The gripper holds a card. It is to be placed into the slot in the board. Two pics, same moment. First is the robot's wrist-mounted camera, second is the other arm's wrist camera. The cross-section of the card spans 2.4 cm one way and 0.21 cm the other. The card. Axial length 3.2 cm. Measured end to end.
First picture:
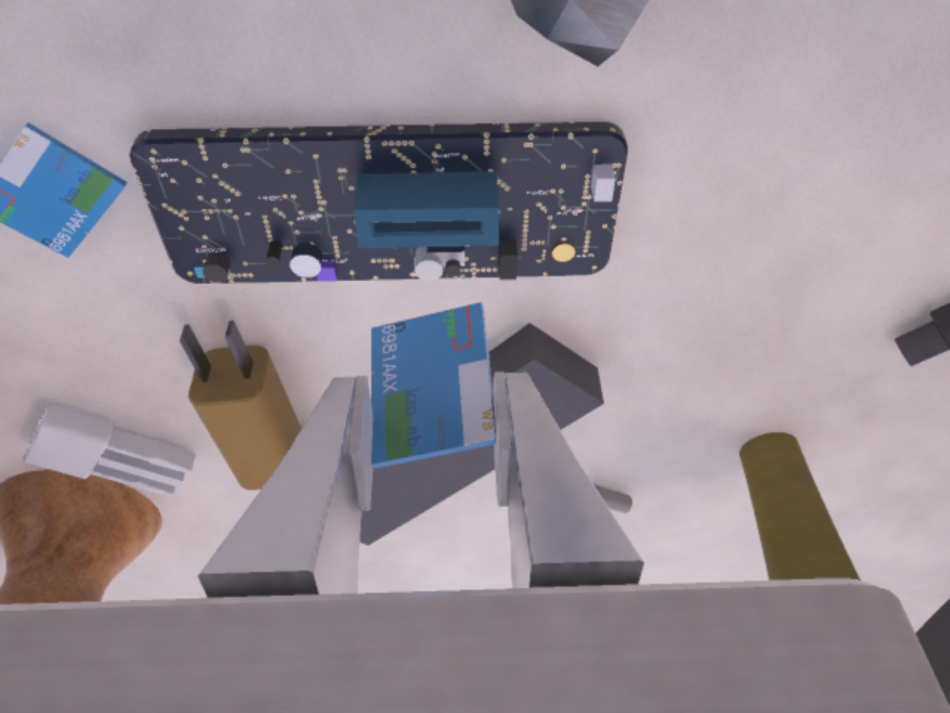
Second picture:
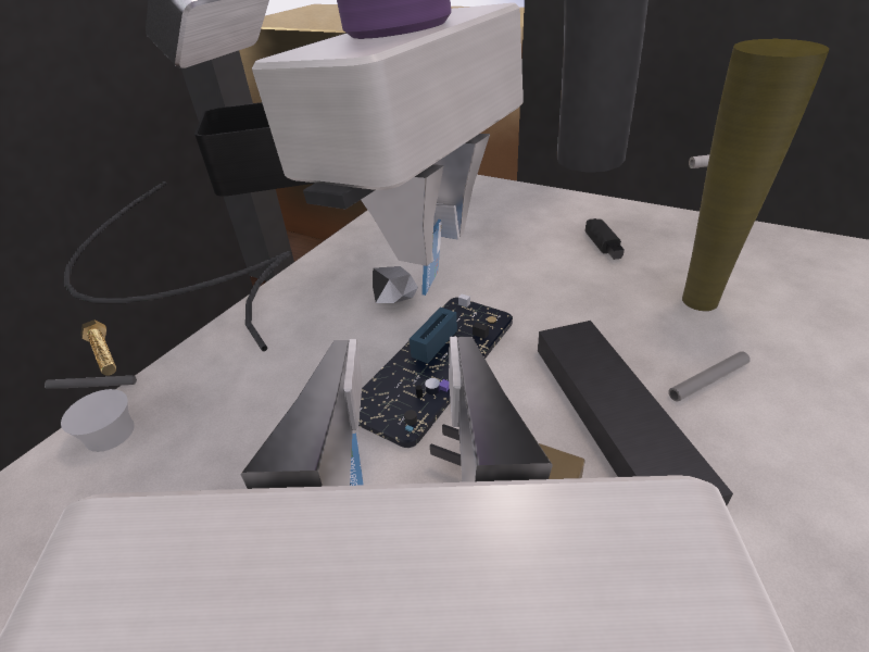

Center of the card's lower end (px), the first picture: [427, 317]
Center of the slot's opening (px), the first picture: [427, 228]
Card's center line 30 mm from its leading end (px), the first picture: [433, 444]
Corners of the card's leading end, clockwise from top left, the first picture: [370, 327], [481, 301], [483, 307], [374, 332]
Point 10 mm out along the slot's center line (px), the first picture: [427, 257]
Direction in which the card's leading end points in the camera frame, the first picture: [-0.08, -0.82, 0.57]
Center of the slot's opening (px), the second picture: [433, 325]
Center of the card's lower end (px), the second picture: [430, 282]
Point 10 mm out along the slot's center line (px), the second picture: [432, 311]
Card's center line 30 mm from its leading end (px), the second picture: [433, 233]
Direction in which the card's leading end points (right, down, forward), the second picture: [-0.06, 0.77, 0.64]
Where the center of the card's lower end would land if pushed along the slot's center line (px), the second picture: [433, 324]
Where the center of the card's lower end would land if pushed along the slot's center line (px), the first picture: [428, 228]
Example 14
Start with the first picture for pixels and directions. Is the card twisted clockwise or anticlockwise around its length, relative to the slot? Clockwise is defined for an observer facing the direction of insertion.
Anticlockwise
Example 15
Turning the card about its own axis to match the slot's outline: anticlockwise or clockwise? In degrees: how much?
Clockwise, 16°
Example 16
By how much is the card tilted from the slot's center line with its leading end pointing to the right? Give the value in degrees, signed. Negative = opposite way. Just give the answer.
-3
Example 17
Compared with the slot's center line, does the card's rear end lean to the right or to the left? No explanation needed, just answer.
Right
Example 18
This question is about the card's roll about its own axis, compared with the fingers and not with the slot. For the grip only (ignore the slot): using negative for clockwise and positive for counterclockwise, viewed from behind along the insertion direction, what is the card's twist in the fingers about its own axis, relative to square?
16°
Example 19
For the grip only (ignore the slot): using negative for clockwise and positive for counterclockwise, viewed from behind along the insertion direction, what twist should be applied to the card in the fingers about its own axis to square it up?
-16°
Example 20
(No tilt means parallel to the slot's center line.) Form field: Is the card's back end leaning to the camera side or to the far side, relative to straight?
The back end leans 6° to the far side.
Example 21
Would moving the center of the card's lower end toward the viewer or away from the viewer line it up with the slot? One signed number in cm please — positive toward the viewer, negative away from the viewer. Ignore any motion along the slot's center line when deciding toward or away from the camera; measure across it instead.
-0.01
